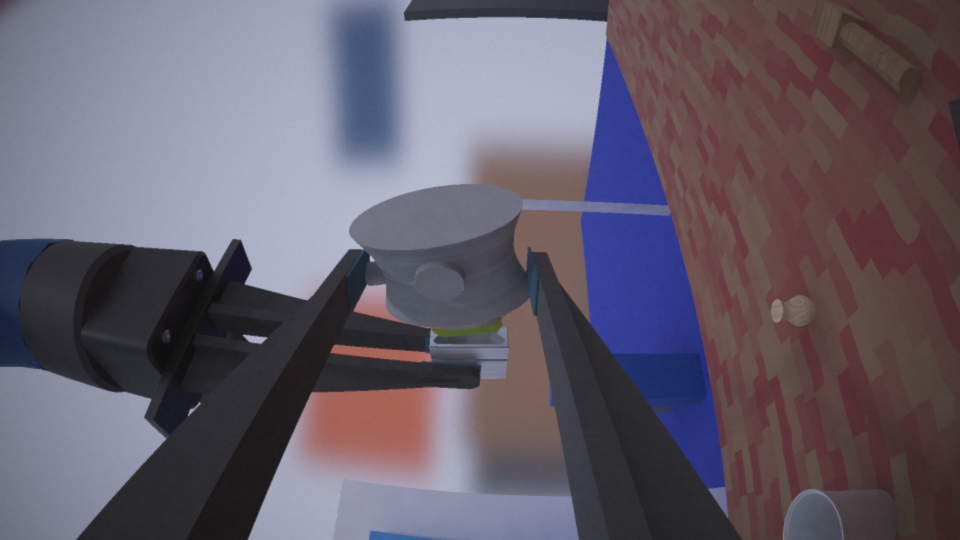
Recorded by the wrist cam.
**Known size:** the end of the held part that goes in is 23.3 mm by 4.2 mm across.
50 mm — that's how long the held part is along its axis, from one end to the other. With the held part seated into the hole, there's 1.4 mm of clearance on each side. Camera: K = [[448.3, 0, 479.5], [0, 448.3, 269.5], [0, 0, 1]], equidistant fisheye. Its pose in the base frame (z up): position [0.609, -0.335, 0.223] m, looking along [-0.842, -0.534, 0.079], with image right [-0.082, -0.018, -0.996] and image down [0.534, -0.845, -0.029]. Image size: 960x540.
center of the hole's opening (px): x=469, y=336
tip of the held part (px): x=469, y=330
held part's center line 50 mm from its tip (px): x=432, y=215
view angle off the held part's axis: 38.2°
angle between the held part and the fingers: 68.5°
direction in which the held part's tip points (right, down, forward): [0.17, 0.69, 0.70]
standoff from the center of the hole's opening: 13.5 mm

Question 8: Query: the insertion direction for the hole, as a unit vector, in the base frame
[-0.22, -0.97, 0.05]

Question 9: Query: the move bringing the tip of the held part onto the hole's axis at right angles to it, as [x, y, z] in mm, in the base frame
[-7.1, 1.7, 0.8]

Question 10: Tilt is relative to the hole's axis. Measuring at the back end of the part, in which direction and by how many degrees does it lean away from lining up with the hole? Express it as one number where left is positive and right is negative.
+10.8°

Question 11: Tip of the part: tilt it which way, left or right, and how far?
10.8° to the left

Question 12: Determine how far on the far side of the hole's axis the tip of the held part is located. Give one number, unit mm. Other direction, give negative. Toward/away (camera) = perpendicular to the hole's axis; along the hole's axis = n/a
-7.4

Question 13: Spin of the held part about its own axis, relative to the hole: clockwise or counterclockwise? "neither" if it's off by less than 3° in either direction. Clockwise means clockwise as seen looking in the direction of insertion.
neither

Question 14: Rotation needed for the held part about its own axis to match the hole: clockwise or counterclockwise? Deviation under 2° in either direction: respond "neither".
neither

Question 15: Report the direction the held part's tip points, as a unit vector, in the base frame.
[-0.24, -0.96, -0.14]
